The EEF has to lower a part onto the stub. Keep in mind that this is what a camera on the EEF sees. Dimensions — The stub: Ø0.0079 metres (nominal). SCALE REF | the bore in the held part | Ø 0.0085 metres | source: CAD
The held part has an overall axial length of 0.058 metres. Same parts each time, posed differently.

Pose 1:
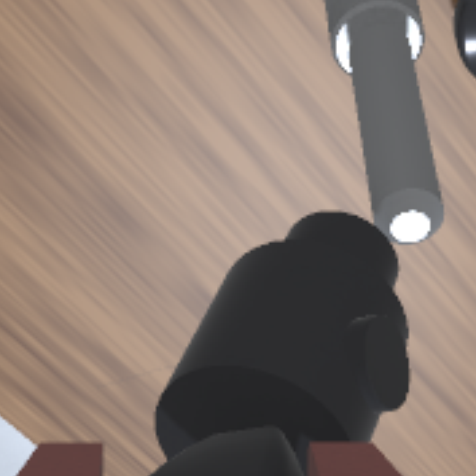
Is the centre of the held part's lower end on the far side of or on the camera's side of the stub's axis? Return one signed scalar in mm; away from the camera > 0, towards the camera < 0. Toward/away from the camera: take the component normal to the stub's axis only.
0.4

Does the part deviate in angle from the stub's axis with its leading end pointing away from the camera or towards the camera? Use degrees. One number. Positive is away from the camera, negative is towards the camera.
5
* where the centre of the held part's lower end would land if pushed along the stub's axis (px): (339,241)

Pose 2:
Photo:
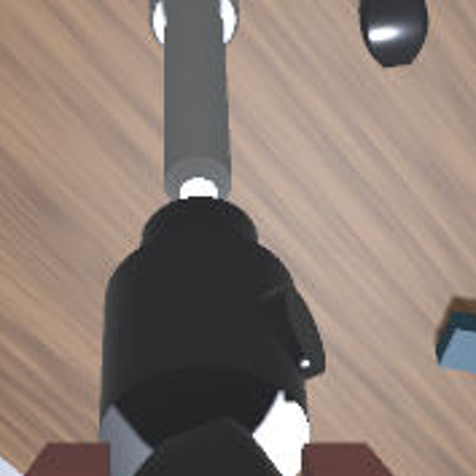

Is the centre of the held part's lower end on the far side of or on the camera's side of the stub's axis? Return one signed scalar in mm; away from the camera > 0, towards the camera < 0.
0.0

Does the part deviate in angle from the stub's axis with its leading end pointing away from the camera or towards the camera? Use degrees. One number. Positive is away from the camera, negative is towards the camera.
0
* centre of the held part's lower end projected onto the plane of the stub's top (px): (198,193)
